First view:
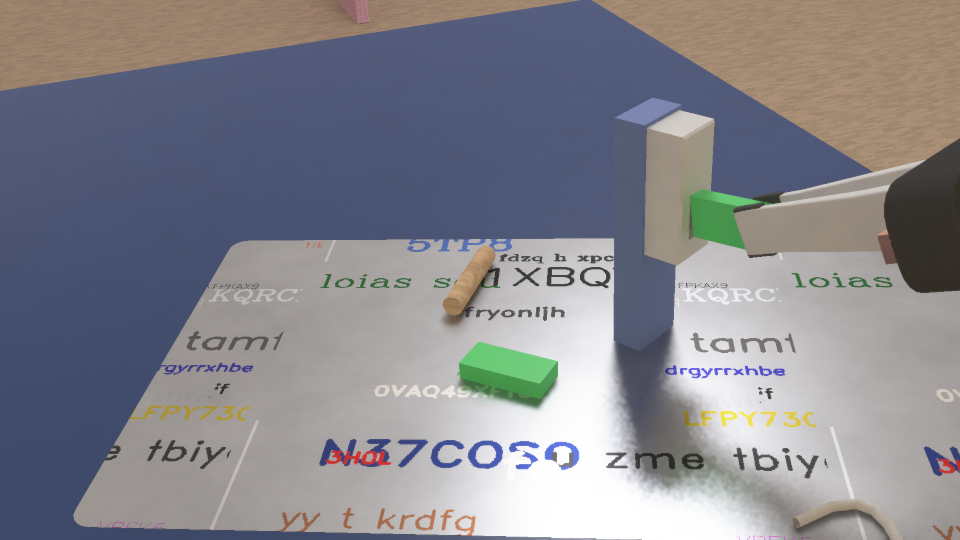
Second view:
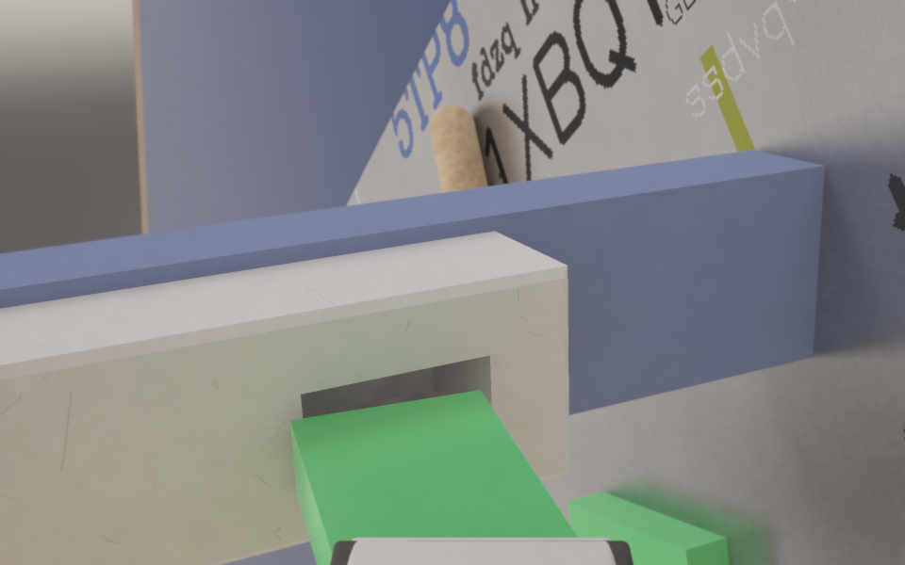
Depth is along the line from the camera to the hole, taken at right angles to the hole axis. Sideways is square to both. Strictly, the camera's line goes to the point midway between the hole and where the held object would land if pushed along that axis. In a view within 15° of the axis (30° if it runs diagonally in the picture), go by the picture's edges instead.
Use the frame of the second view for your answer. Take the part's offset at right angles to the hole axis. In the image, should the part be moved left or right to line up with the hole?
Right
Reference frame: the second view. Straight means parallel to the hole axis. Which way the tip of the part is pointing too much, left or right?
It points too much to the right.
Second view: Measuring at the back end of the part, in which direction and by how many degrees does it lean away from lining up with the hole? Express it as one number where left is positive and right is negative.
+10°
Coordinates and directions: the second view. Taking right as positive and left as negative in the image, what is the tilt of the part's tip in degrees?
10°
